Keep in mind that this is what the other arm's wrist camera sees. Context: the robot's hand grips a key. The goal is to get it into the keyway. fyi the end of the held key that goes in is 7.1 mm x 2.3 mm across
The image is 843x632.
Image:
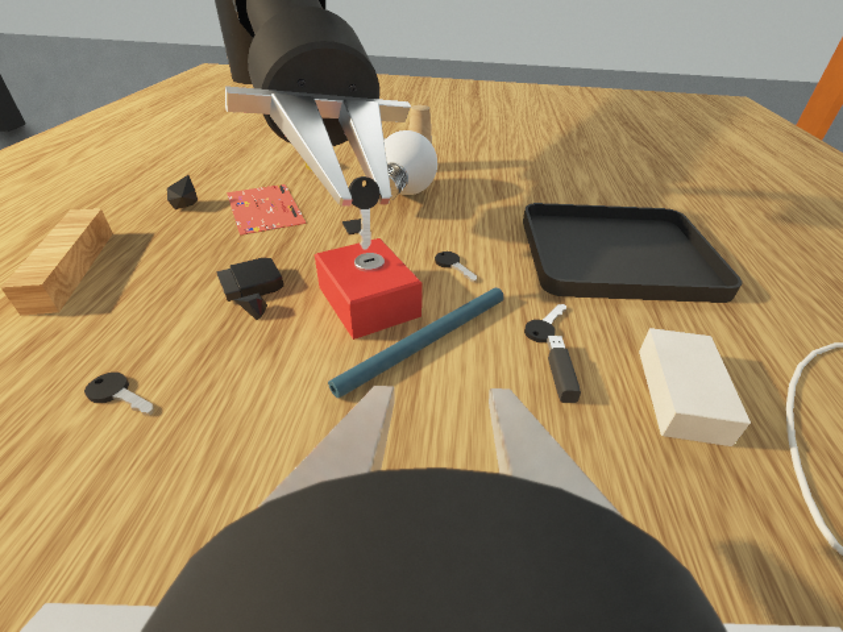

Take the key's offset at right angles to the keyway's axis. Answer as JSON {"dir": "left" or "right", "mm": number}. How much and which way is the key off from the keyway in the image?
{"dir": "left", "mm": 2.6}
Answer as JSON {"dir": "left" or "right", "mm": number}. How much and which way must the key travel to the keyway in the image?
{"dir": "right", "mm": 2.6}
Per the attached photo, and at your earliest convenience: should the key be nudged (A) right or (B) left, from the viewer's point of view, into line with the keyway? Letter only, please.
A
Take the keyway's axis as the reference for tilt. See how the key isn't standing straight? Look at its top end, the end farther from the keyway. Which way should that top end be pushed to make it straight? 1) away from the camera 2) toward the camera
2
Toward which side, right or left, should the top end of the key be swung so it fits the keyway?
left
